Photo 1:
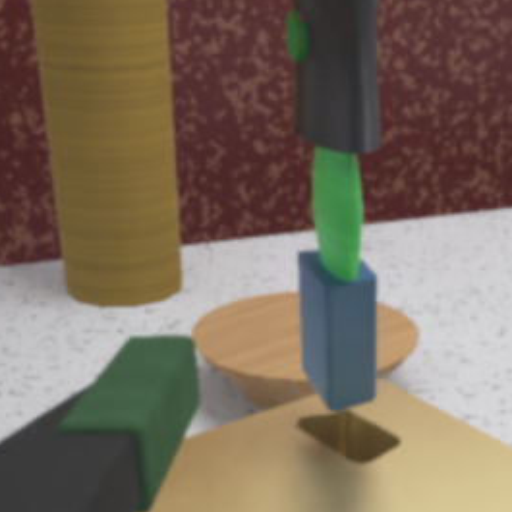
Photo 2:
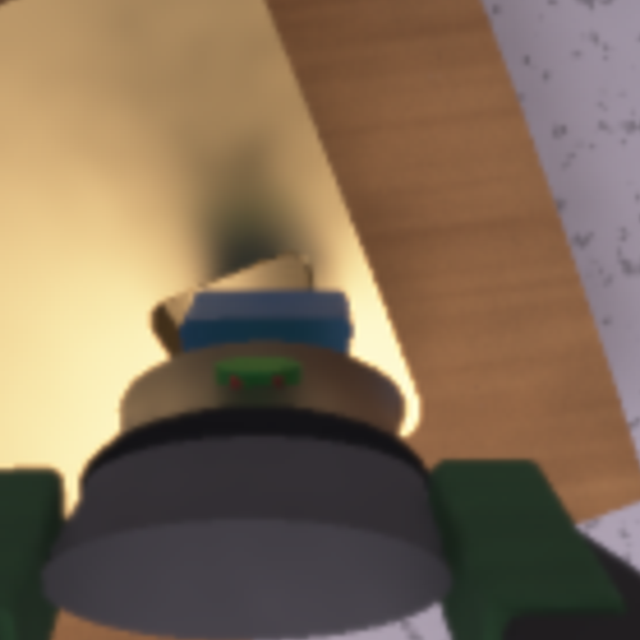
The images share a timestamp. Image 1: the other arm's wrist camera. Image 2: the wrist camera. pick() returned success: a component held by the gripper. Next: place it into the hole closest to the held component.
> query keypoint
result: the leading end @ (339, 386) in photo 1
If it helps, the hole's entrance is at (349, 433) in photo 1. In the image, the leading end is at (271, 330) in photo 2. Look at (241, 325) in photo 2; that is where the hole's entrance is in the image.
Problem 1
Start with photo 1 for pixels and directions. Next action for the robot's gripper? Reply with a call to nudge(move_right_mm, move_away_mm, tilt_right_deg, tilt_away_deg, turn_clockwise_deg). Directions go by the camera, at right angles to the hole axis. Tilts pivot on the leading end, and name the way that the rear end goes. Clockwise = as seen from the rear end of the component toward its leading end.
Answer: nudge(2.4, -3.7, 1, 3, -20)
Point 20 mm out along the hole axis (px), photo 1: (351, 351)
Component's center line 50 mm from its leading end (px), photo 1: (336, 162)
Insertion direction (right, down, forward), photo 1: [-0.02, 0.87, 0.49]
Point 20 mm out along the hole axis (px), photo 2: (241, 353)
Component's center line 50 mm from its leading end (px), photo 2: (263, 398)
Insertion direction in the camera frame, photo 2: [0.02, -0.39, 0.92]
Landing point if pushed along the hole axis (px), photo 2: (269, 317)
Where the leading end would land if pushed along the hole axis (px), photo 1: (339, 425)
